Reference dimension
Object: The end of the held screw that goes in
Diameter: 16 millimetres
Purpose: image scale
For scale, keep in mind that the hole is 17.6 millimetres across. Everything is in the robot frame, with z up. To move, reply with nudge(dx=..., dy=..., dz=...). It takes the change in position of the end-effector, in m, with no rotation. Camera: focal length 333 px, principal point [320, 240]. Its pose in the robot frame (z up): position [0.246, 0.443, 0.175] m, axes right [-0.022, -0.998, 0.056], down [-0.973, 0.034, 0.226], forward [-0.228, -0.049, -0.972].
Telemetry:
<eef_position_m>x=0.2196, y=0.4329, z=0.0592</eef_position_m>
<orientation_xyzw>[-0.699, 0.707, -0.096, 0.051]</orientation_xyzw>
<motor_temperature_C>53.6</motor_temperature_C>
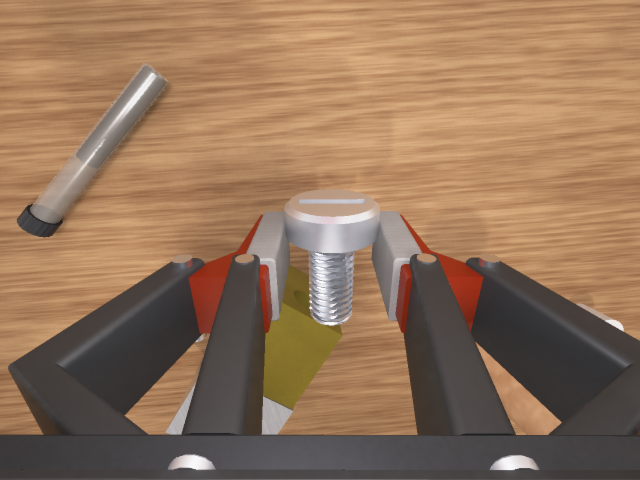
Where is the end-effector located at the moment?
x=0.2196, y=0.4329, z=0.0592
